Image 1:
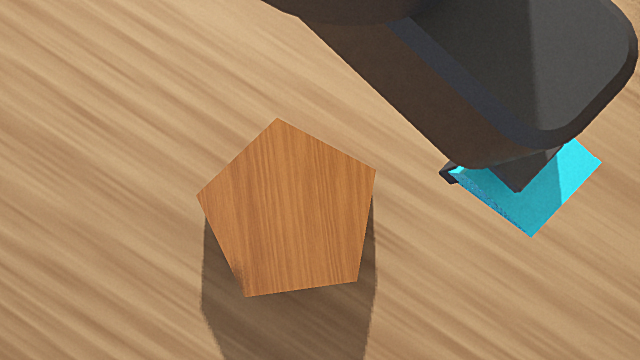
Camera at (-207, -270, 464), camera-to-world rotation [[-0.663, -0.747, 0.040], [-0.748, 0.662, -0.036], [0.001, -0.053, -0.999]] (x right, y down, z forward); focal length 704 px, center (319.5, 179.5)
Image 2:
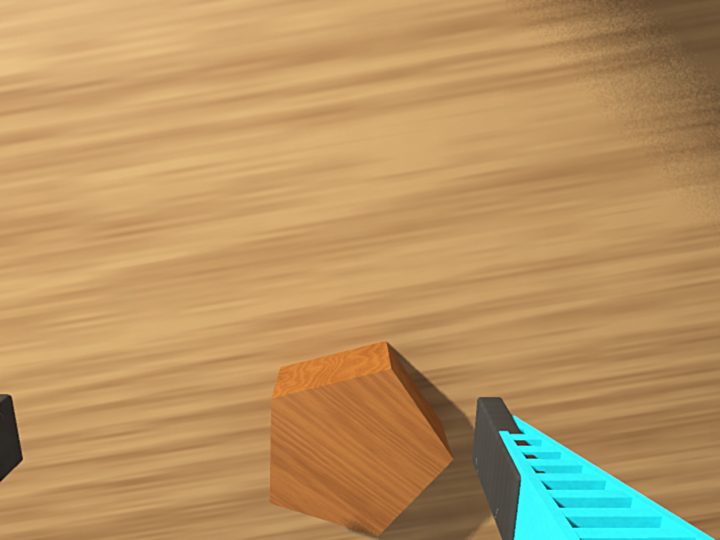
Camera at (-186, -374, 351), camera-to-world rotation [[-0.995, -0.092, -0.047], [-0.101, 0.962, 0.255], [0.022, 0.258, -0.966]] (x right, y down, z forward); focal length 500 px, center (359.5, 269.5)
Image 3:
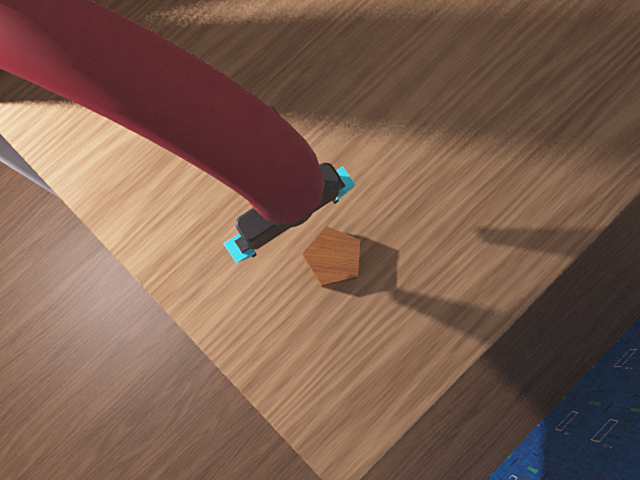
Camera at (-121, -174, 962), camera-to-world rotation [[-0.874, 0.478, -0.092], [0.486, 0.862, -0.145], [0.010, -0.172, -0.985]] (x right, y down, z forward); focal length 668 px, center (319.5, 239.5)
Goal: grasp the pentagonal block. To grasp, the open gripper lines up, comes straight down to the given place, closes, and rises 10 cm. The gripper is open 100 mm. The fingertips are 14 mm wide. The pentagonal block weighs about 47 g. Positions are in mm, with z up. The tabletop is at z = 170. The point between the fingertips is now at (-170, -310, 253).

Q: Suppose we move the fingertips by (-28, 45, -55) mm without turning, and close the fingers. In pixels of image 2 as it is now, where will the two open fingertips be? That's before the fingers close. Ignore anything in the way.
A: (209, 459) and (493, 460)

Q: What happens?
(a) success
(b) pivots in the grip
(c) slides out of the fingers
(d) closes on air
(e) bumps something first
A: d

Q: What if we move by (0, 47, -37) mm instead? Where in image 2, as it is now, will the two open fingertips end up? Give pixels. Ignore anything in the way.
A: (105, 494) and (422, 494)
